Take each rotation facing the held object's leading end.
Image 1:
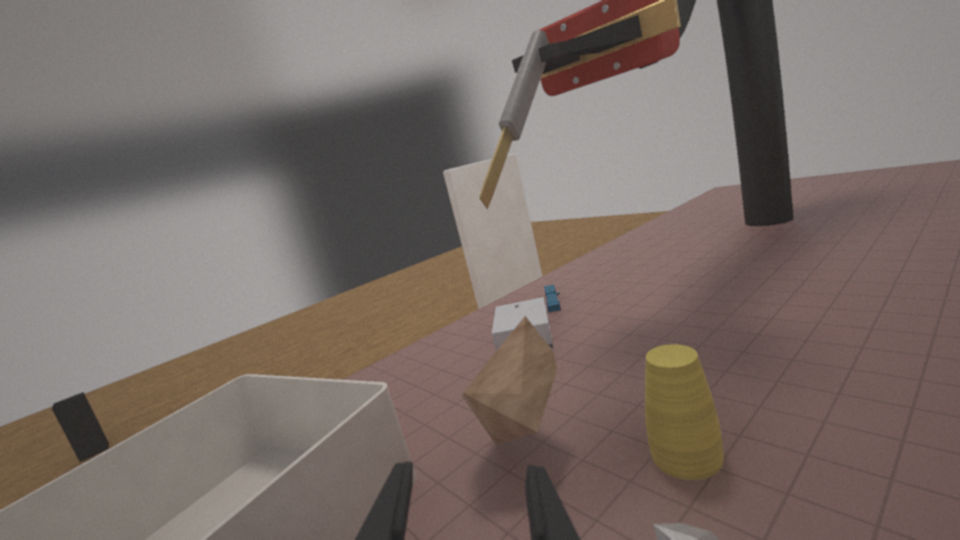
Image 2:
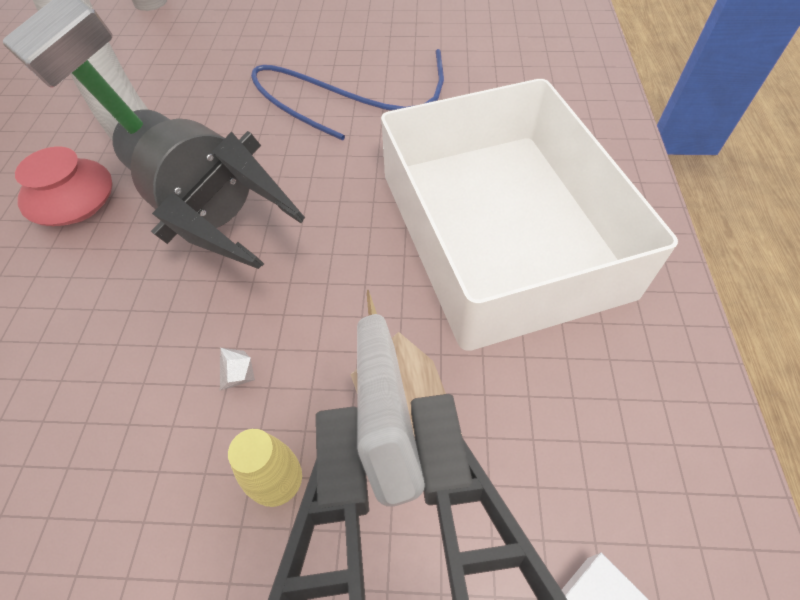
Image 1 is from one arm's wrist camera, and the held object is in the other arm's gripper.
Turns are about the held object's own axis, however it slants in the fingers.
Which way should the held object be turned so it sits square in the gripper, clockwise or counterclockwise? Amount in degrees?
counterclockwise, 12°
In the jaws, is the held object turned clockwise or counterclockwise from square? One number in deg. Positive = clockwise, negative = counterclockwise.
+12
